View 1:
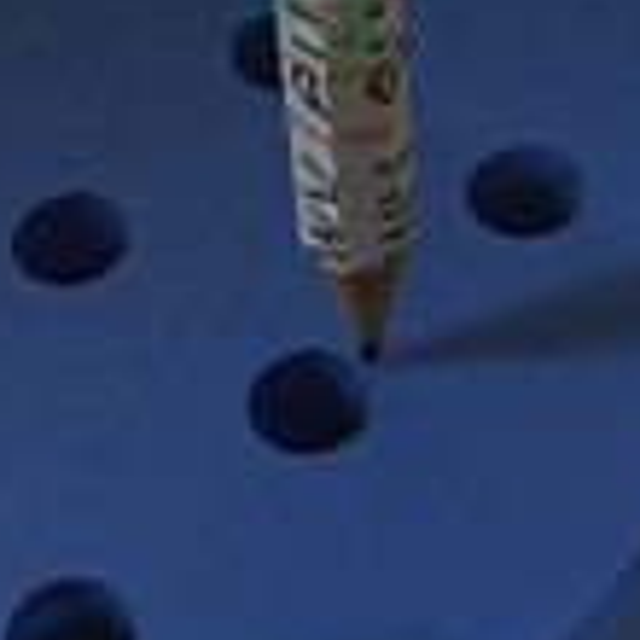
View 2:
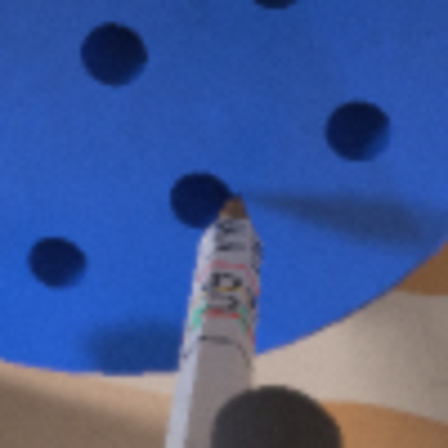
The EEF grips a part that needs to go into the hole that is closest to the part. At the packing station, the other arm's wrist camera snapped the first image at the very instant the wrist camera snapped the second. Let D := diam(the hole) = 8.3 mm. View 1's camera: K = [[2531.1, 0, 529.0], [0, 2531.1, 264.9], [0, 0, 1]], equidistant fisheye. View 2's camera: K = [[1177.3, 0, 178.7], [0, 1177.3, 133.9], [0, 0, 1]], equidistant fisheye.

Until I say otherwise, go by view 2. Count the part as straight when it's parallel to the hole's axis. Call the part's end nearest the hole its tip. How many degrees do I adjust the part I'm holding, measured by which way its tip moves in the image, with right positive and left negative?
2°

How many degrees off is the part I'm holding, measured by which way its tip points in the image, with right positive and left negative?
-2°

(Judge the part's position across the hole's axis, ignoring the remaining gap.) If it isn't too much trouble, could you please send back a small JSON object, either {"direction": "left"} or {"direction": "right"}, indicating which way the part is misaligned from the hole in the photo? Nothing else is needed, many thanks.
{"direction": "right"}

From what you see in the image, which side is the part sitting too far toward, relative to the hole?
The right

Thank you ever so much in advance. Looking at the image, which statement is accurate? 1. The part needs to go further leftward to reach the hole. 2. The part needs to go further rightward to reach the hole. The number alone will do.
1

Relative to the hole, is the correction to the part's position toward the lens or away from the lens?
Away from the lens

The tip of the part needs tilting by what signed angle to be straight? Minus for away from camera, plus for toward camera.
+3°
